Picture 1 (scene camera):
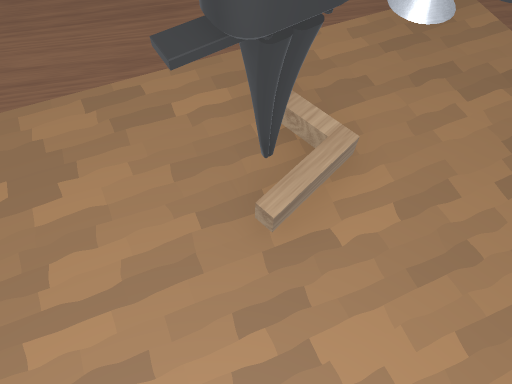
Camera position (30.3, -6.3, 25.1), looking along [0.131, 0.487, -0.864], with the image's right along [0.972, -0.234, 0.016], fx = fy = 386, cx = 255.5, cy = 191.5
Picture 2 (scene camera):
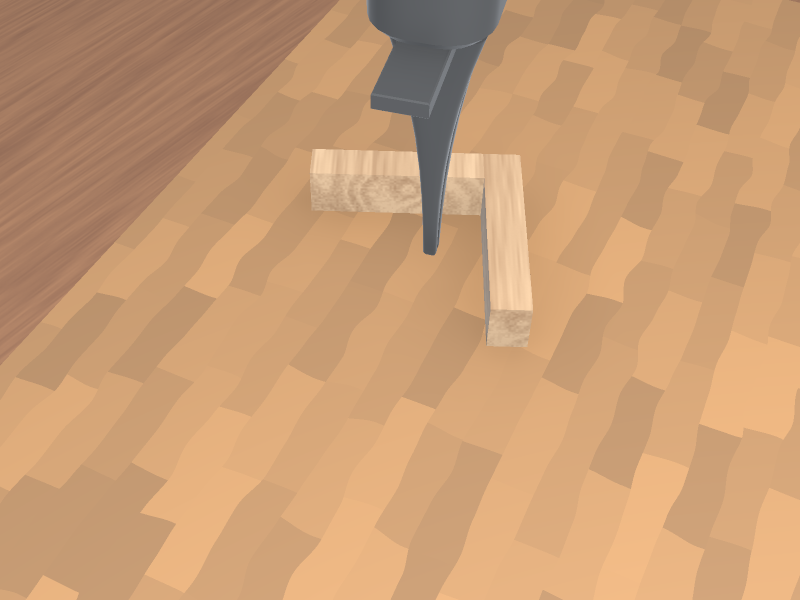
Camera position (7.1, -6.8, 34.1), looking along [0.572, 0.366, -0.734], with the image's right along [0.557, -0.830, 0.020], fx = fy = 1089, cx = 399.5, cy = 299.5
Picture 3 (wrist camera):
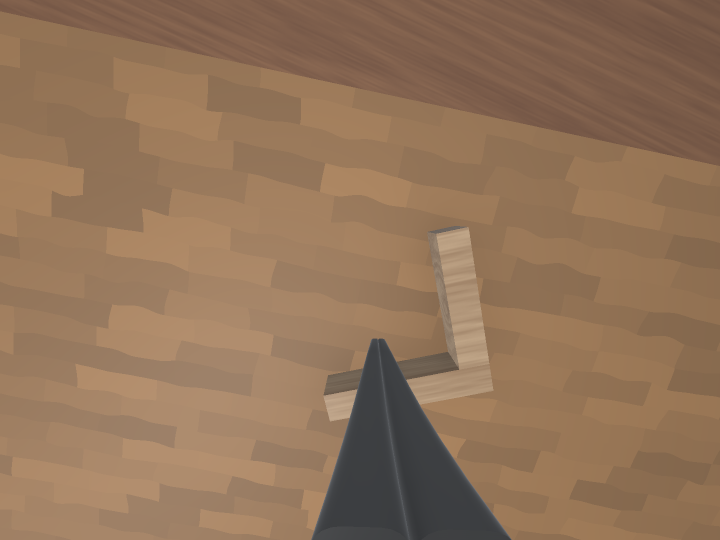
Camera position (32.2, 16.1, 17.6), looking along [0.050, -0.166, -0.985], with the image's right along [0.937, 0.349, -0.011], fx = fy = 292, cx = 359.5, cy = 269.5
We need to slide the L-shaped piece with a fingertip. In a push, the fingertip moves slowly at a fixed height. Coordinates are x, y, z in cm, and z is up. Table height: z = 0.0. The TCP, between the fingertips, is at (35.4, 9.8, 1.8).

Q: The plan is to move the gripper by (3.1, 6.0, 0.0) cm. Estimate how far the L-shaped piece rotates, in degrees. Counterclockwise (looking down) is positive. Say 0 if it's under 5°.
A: -15

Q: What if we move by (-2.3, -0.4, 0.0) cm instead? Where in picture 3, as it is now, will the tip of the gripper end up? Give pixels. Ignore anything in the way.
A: (337, 335)
